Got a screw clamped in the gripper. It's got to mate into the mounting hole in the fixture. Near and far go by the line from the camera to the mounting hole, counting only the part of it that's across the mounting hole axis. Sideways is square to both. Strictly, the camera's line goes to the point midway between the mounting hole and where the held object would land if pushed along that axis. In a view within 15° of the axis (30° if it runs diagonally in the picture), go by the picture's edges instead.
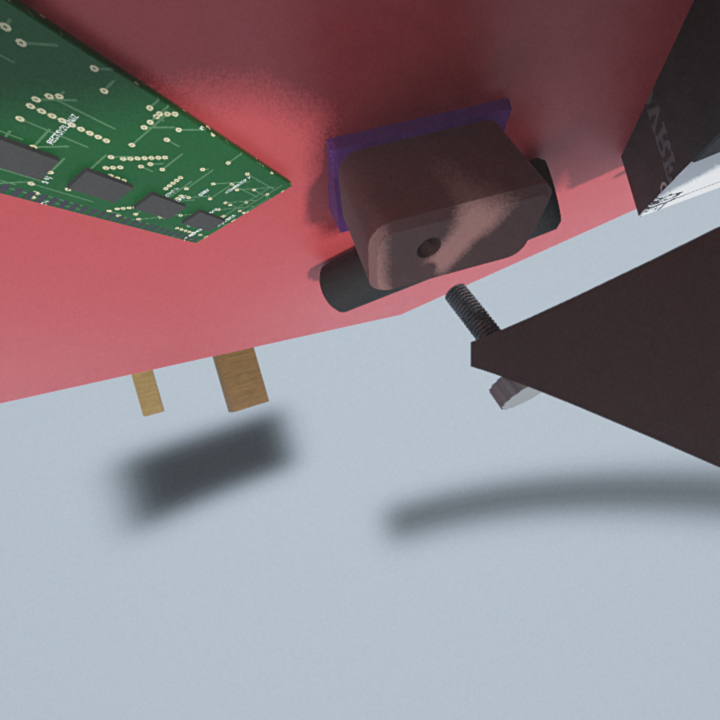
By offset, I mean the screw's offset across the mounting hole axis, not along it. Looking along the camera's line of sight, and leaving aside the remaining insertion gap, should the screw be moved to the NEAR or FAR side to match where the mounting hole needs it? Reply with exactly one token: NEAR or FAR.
NEAR
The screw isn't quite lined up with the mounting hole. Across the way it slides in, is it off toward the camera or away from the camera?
away
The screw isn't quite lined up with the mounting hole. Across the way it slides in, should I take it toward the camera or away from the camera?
toward
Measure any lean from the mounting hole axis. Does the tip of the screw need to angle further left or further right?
Further right
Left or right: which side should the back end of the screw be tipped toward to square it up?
Left
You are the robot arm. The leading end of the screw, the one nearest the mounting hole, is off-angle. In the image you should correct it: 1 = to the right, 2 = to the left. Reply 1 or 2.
1
